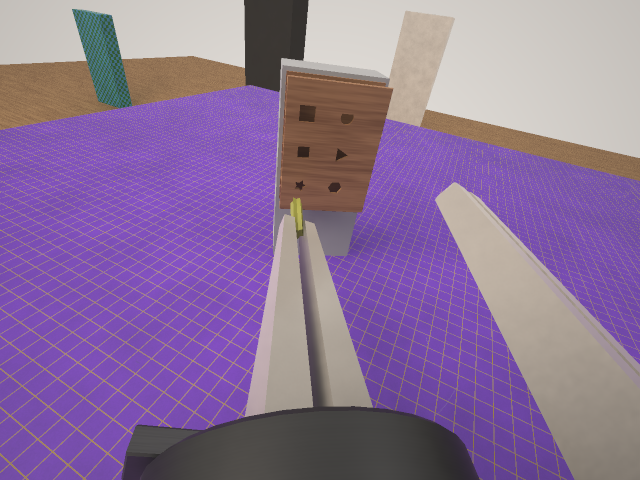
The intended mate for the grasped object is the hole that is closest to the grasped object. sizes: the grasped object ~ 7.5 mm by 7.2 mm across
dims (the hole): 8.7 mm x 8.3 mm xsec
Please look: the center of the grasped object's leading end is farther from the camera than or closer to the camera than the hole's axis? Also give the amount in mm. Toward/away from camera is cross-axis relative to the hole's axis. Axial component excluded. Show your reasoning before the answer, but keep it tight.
Leading end at [296, 201], hole at [300, 185]
Gap along the axis ≈ 14.6 mm
Pushed straight in, it lands at [295, 191]
Its miss has a component of 4.8 px farther from the camera
Scale that way ≈ 1.28 px/mm
Offset = 4.8 / 1.28 = 3.8 mm
Answer: Farther, 3.8 mm

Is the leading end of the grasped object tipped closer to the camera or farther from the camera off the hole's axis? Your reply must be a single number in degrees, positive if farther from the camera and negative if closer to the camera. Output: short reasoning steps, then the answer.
Leading end at [296, 201]
30 mm back along its center line: [297, 226]
If it were straight, that would be at [299, 227]
The difference has a component of 1.2 px closer to the camera
At about 1.4 px/mm, that's 1.2 / 1.4 = 0.9 mm
Its tail end leans asin(0.9 / 30) = 2° that way, so its leading end points farther from the camera
Answer: 2

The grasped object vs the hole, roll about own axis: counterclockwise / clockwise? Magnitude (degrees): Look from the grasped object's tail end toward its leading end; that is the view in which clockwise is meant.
Clockwise, 16 degrees

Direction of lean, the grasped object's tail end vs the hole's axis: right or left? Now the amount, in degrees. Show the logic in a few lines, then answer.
Leading end at [296, 201]
30 mm back along its center line: [297, 226]
If it were straight, that would be at [299, 227]
The difference has a component of 1.6 px left
At about 1.72 px/mm, that's 1.6 / 1.72 = 0.9 mm
Its tail end leans asin(0.9 / 30) = 2° that way, so its leading end points right
Answer: Left, 2 degrees
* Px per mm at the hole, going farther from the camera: 1.3
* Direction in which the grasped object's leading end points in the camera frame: [-0.08, -0.59, 0.81]
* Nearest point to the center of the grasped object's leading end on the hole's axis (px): [301, 196]
